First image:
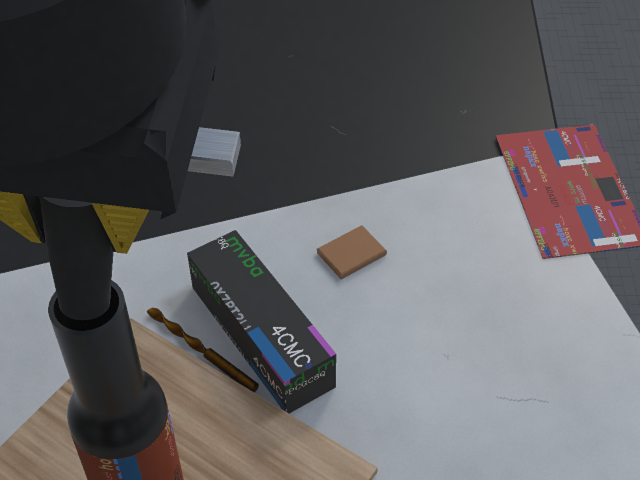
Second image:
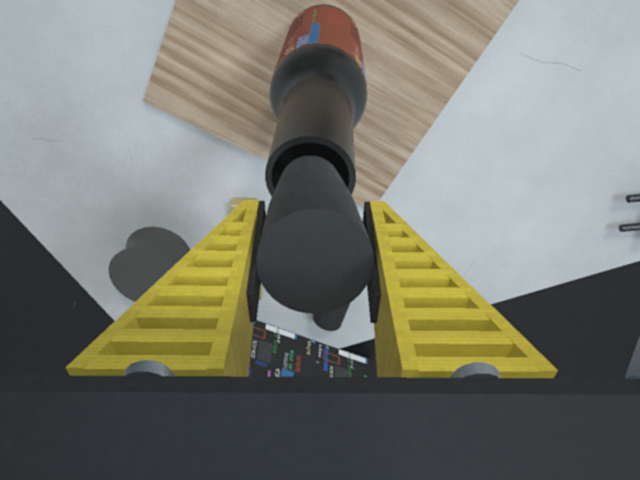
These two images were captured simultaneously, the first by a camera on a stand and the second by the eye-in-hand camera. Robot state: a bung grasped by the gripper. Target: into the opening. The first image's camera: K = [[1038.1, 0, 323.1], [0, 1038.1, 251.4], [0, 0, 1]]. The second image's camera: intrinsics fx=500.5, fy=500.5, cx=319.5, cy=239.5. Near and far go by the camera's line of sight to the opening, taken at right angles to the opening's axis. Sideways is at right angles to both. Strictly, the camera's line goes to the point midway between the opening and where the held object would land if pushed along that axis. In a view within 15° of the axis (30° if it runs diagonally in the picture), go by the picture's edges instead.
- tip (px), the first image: (84, 303)
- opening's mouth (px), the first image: (86, 304)
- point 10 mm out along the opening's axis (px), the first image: (80, 283)
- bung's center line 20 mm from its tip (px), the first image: (80, 250)
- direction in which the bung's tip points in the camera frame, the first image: [-0.09, 0.78, 0.62]
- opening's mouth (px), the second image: (310, 178)
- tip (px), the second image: (310, 185)
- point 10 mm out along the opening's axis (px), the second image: (308, 199)
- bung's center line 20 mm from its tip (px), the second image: (312, 214)
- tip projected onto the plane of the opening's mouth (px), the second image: (310, 181)
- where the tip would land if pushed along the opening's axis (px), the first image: (85, 306)
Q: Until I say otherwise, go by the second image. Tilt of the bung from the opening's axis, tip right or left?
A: left
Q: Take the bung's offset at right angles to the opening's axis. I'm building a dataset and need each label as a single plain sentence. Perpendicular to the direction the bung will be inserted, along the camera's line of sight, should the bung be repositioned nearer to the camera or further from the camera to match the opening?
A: It should be repositioned nearer to the camera.
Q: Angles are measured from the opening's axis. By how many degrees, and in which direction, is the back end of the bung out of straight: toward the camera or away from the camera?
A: 11°, toward the camera
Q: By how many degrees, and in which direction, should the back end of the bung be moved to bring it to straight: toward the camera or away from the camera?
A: 11°, away from the camera
